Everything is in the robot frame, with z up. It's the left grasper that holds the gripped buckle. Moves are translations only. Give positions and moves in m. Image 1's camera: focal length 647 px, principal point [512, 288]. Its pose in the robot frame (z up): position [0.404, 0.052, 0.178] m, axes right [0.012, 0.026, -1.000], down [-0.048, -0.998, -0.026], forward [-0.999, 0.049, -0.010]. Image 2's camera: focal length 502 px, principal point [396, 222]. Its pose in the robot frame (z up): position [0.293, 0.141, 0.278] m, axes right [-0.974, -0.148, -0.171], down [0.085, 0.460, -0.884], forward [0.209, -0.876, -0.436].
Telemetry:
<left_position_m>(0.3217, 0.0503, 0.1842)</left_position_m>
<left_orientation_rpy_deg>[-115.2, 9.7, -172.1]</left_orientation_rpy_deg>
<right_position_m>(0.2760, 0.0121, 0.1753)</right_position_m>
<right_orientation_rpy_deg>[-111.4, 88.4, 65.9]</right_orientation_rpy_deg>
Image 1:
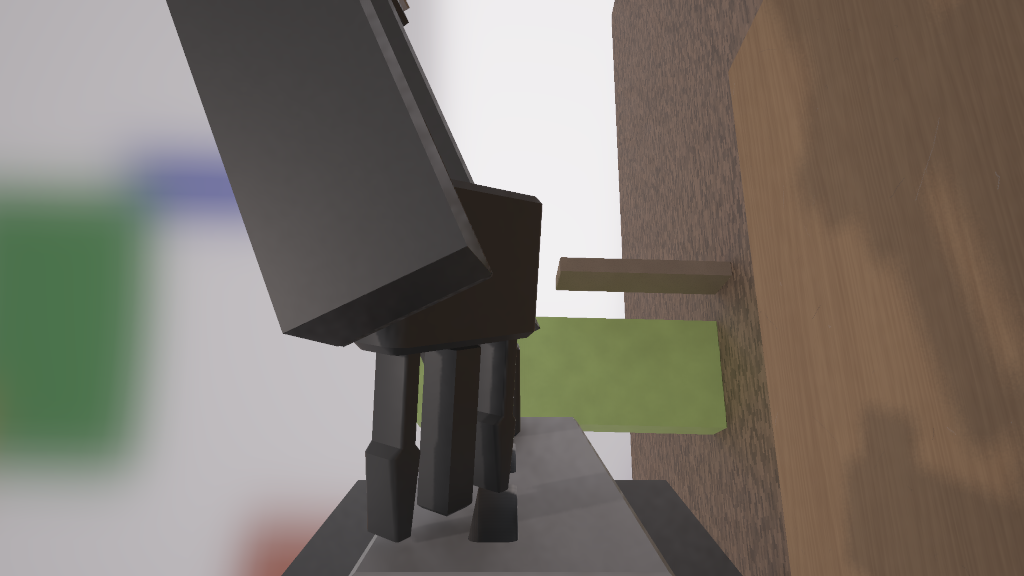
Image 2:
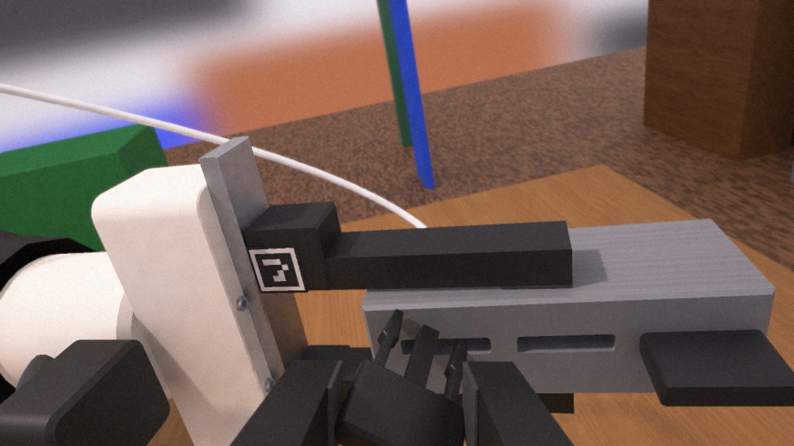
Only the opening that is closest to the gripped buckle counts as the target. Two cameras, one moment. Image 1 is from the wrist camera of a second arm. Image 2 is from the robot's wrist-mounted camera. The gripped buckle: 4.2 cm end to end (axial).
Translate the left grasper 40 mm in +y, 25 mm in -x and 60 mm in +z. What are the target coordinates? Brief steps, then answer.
Now at (0.3217, 0.0503, 0.1842)
Move by (-0.0250, 0.0400, 0.0600)
x: 0.3217 - 0.0250 = 0.2967
y: 0.0503 + 0.0400 = 0.0903
z: 0.1842 + 0.0600 = 0.2442
Answer: (0.2967, 0.0903, 0.2442)
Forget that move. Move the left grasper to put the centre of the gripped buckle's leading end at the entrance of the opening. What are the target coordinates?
(0.3177, 0.0491, 0.1775)
